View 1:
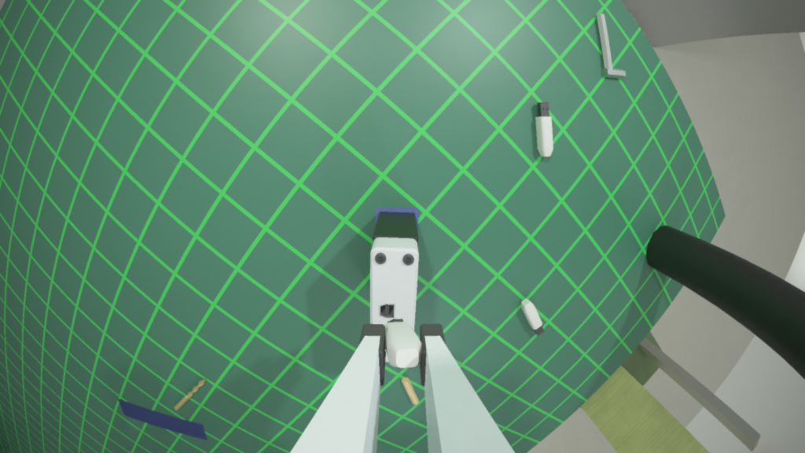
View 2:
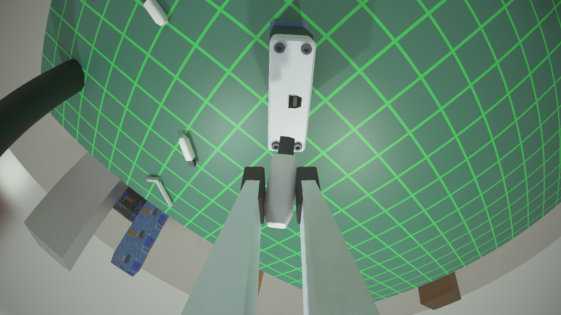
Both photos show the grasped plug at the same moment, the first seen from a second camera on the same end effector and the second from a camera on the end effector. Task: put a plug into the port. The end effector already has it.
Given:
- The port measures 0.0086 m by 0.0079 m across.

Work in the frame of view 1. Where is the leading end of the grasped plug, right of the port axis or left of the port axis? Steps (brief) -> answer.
Tip at [394, 326], port at [386, 311]
Gap along the axis ≈ 30.4 mm
Pushed straight in, it lands at [395, 297]
Its miss has a component of 8.2 px right
Scale that way ≈ 1.78 px/mm
Offset = 8.2 / 1.78 = 4.6 mm
Answer: Right
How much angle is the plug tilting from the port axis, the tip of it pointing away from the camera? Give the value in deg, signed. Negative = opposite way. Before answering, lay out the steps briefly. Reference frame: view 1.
Tip at [394, 326]
30 mm back along its center line: [402, 345]
If it were straight, that would be at [393, 366]
The difference has a component of 18.7 px closer to the camera
At about 1.97 px/mm, that's 18.7 / 1.97 = 9.5 mm
Its back end leans asin(9.5 / 30) = 18° that way, so its tip points farther from the camera
Answer: 18
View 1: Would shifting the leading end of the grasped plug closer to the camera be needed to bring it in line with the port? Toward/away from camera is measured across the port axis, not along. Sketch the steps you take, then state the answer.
View 1: tip at [394, 326], port at [386, 311]
View 2: tip at [287, 141], port at [295, 102]
Let g be the gap along the axis, d the offset away from view 1's camera, and s the offset to the right in view 1
s ≈ 4.6 mm
In view 1 it looks 7.3 mm out along the axis: 0.5 g + 0.87 d - 0.02 s = 7.3
In view 2 it looks 19.3 mm out along the axis: 0.4 g - 0.89 d - 0.2 s = 19.3
Solving: g = 30.5 mm, d = -9.0 mm
Answer: No
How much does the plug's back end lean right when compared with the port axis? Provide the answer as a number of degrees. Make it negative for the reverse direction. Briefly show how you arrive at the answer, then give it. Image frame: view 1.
Tip at [394, 326]
30 mm back along its center line: [402, 345]
If it were straight, that would be at [393, 366]
The difference has a component of 7.5 px right
At about 2.55 px/mm, that's 7.5 / 2.55 = 2.9 mm
Its back end leans asin(2.9 / 30) = 6° that way, so its tip points left
Answer: 6
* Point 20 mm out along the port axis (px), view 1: [385, 330]
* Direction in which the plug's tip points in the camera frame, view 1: [-0.12, 0.05, 0.99]
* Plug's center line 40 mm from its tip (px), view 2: [277, 215]
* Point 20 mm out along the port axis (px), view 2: [297, 116]
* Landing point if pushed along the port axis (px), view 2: [286, 114]
